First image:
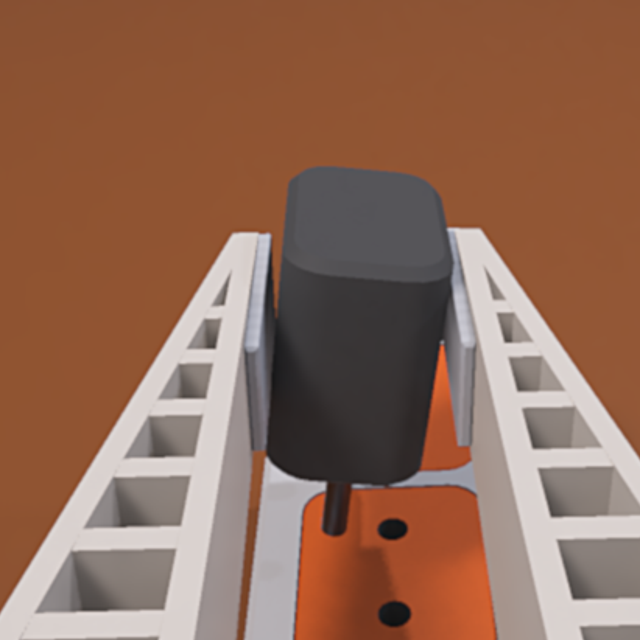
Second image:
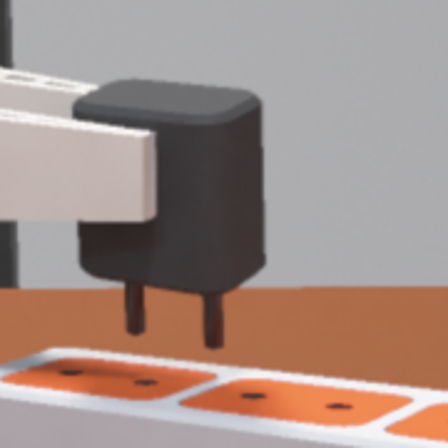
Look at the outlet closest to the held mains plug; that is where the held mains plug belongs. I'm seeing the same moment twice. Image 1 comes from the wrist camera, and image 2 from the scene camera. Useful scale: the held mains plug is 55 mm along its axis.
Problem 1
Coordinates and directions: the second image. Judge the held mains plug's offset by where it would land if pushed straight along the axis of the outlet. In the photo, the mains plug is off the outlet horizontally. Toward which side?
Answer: The right side

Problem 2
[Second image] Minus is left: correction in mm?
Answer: -14.5 mm

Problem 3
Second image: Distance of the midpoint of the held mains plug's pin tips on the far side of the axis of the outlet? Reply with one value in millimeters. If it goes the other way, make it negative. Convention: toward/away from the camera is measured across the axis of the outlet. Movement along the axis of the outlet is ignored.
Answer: 2.9

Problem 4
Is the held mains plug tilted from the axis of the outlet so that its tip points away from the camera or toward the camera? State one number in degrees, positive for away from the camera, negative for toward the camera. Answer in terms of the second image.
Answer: 10.4

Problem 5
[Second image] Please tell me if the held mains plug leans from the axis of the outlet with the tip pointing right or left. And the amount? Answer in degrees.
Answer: right, 0.9°
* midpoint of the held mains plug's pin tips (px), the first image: [333, 494]
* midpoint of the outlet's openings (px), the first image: [393, 569]
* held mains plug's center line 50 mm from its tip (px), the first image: [364, 240]
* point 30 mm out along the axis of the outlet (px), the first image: [385, 434]
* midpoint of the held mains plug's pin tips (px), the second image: [174, 340]
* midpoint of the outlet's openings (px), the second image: [108, 377]
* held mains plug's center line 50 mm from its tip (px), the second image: [166, 118]
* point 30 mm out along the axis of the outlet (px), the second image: [104, 240]
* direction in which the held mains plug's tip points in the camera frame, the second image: [0.08, 0.97, 0.25]
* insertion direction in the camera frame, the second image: [0.03, 1.00, 0.08]
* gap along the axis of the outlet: 7.6 mm
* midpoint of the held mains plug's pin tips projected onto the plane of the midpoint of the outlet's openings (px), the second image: [175, 374]
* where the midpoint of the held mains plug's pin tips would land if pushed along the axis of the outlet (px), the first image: [336, 525]

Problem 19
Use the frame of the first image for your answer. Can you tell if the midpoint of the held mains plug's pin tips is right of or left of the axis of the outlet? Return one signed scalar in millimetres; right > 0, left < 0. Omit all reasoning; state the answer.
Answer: -9.3
